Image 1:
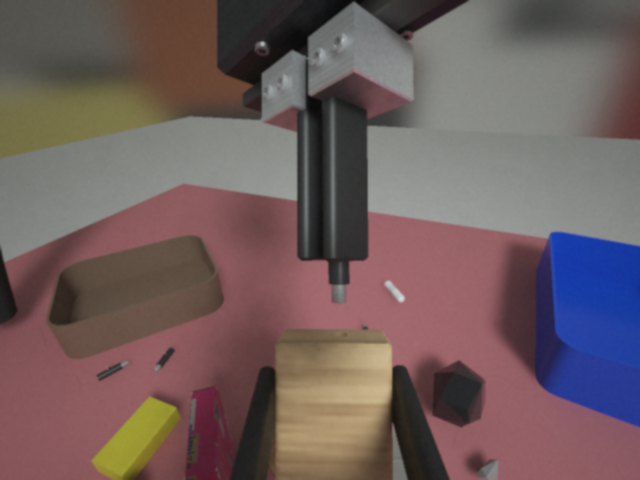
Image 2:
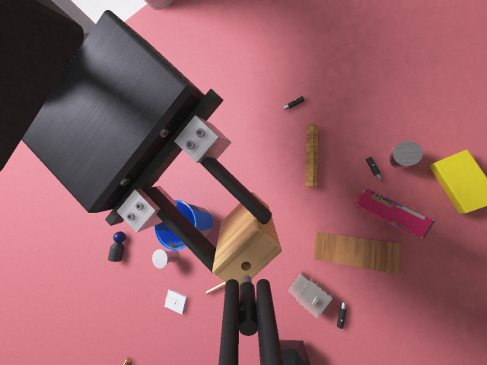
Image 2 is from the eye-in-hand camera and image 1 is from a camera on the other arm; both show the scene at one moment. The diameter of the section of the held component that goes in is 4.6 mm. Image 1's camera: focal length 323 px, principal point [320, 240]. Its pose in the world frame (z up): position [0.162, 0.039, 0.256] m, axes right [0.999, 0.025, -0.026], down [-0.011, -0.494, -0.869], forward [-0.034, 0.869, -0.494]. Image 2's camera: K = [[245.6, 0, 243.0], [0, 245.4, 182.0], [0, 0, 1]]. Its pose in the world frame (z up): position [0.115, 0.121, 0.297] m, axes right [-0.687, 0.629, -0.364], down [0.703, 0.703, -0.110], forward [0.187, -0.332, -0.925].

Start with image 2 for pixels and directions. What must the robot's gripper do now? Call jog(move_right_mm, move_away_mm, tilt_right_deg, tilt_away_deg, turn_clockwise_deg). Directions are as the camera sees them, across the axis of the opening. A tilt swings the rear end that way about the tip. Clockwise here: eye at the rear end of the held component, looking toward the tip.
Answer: jog(0.0, 0.0, 0, 0, 0)
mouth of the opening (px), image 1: [339, 334]
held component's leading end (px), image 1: [339, 302]
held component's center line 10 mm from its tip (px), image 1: [338, 269]
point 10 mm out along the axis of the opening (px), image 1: [339, 301]
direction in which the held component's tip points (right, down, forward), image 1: [0.00, 1.00, -0.03]
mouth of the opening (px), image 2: [246, 266]
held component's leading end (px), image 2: [246, 279]
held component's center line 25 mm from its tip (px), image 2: [248, 326]
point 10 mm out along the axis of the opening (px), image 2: [246, 279]
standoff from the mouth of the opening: 9.9 mm
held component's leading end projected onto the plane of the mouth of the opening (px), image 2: [246, 266]
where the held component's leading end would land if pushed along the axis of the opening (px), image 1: [339, 334]
